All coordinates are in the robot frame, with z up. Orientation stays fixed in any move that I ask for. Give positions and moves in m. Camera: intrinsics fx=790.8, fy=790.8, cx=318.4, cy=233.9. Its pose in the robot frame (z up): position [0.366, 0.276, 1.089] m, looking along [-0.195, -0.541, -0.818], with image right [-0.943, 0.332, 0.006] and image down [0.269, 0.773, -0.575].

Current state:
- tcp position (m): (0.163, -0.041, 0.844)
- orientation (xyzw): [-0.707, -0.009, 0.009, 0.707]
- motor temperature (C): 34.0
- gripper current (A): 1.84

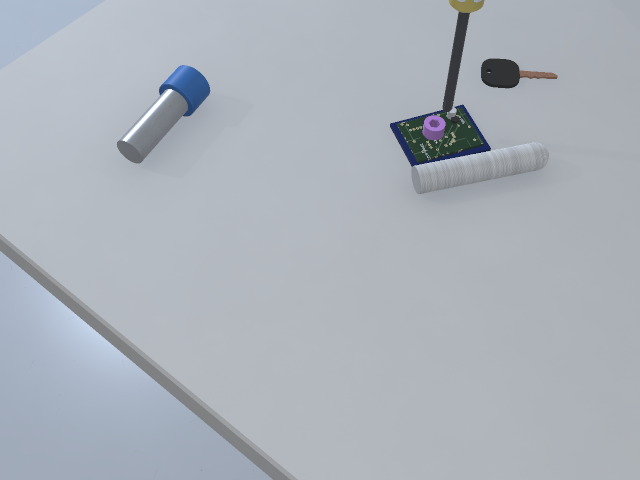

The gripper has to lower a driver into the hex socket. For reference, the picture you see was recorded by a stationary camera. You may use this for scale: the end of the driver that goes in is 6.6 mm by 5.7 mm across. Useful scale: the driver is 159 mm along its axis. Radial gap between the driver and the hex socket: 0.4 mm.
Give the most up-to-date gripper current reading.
1.84 A
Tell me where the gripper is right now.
(0.163, -0.041, 0.844)
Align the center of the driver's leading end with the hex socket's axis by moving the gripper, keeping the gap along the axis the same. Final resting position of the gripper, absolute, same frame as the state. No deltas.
(0.171, -0.041, 0.844)
